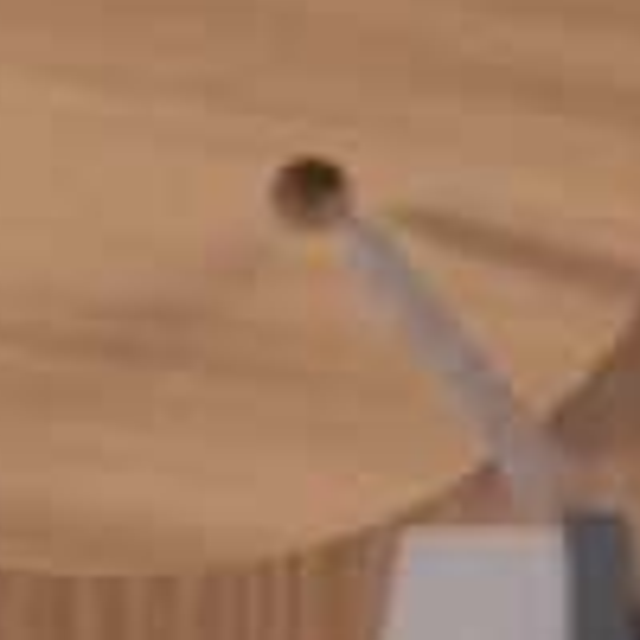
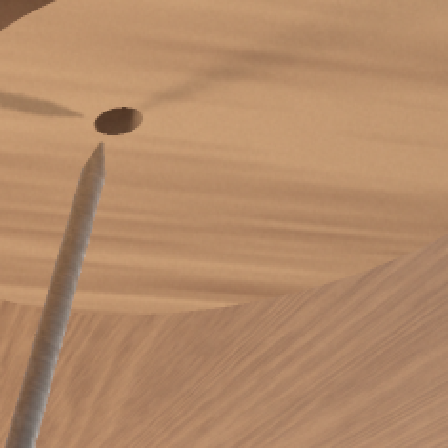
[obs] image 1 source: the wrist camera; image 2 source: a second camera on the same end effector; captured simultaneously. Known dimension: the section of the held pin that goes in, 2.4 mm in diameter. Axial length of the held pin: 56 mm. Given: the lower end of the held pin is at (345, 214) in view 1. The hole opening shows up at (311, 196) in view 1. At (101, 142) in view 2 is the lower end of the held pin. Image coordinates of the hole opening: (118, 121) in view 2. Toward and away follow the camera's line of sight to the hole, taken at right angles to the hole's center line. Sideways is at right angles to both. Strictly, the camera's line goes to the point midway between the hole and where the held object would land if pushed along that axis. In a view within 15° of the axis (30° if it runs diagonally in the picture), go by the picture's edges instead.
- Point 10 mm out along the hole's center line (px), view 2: (141, 205)
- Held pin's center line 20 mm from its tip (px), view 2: (51, 327)
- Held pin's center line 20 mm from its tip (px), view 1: (469, 378)
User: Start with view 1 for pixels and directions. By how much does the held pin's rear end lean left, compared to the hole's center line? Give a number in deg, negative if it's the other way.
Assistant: -20
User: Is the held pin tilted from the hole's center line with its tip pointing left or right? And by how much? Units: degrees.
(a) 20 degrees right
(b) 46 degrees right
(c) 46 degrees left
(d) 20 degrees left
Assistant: d
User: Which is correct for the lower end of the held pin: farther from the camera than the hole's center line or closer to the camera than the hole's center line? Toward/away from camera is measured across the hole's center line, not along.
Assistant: Closer
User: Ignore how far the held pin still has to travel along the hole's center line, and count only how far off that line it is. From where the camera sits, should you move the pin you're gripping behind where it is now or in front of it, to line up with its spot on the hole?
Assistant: Behind
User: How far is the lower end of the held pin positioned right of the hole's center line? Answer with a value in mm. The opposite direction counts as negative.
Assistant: +2.1
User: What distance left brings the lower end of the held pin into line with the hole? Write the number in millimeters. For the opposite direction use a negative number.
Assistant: +2.1
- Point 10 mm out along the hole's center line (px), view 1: (289, 302)
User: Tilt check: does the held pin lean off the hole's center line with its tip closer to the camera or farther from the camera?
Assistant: Farther
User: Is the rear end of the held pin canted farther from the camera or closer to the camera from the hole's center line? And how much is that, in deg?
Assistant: 14 degrees closer
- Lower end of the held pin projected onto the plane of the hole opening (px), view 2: (96, 123)
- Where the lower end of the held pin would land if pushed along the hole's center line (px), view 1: (349, 191)
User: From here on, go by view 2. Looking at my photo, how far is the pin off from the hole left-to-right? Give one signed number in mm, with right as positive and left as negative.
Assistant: -2.2 mm
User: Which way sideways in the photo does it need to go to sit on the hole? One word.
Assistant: right
